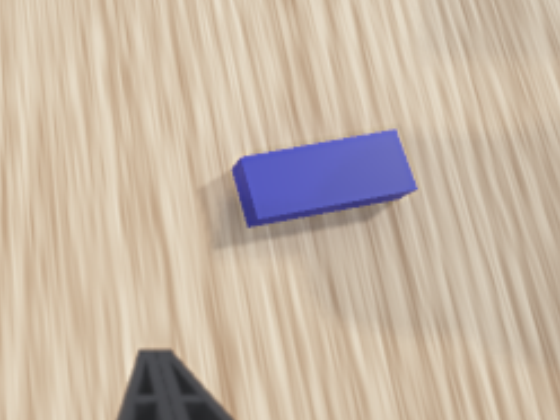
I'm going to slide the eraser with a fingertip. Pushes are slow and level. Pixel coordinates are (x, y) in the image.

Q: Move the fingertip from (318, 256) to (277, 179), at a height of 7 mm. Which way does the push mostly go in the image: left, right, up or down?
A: up

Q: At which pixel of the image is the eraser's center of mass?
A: (321, 178)

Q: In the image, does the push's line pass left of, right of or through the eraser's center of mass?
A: Left of it

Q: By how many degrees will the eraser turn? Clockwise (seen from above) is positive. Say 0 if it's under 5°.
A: 28
